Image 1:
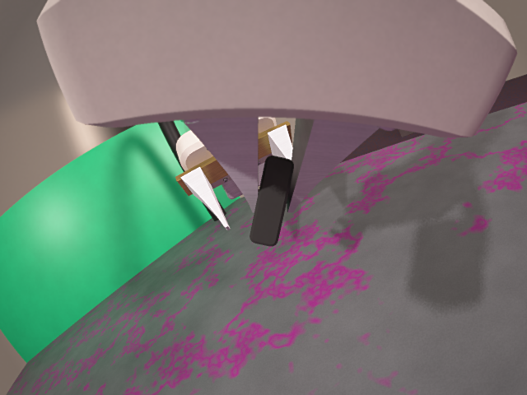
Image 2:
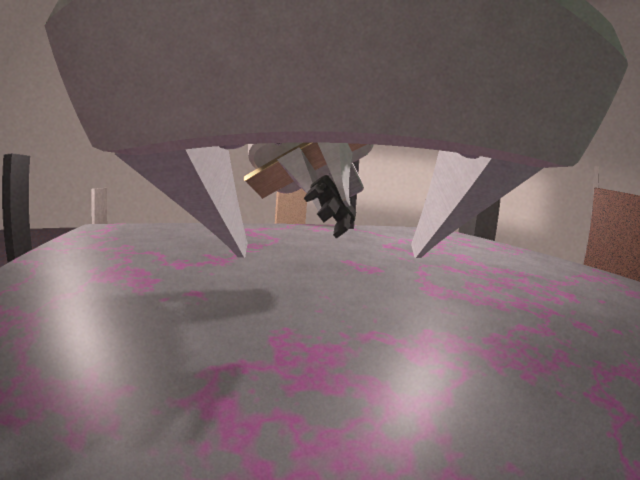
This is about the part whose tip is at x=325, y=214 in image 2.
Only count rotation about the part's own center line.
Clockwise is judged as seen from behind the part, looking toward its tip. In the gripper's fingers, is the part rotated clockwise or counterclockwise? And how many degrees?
Clockwise, 11 deg
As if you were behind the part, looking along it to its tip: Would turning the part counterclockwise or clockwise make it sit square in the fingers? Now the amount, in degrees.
Counterclockwise, 11 deg
